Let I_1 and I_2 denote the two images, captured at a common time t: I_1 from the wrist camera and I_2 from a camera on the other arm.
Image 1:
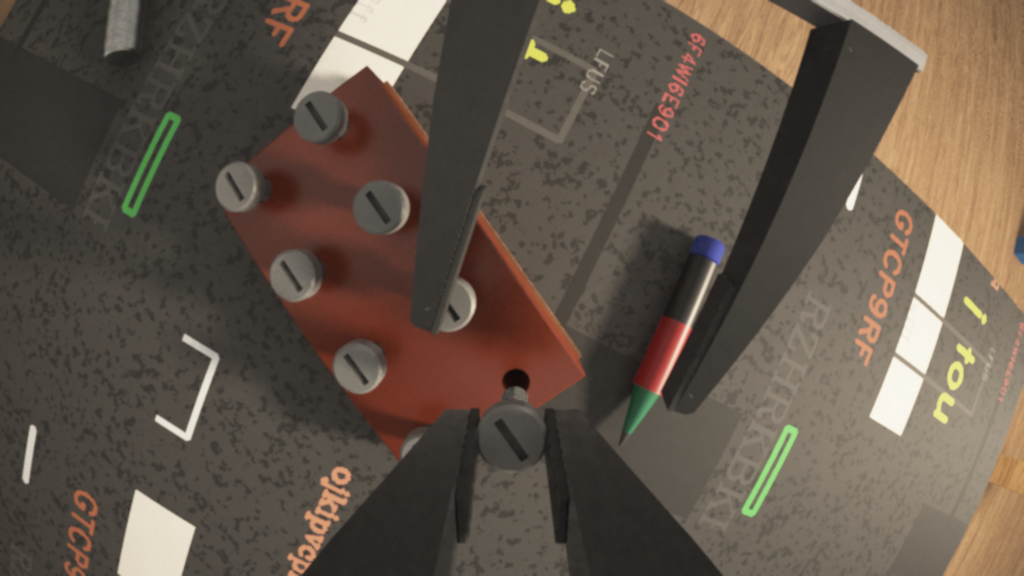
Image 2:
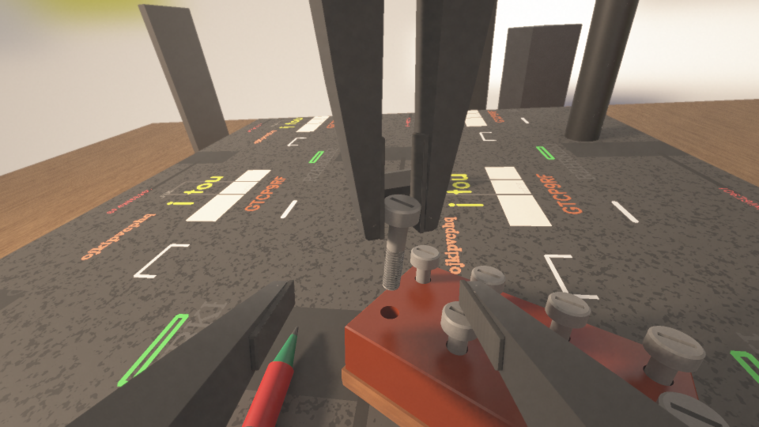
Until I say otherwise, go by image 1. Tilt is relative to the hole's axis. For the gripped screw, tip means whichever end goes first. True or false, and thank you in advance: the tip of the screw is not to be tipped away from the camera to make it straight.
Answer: True

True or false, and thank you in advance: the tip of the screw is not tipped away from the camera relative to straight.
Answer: False

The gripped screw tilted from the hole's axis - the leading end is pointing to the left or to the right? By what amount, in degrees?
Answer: 0.7° right
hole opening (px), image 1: [516, 382]
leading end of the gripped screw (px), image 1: [514, 399]
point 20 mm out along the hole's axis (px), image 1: [515, 403]
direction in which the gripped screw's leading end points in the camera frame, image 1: [0.02, 0.01, 1.00]
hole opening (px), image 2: [389, 312]
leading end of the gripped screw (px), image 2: [390, 284]
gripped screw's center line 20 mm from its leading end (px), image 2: [395, 248]
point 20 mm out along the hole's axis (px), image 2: [391, 276]
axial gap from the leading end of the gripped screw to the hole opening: 14.8 mm
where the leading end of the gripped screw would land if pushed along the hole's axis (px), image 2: [389, 311]
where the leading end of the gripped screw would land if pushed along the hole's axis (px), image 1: [515, 384]
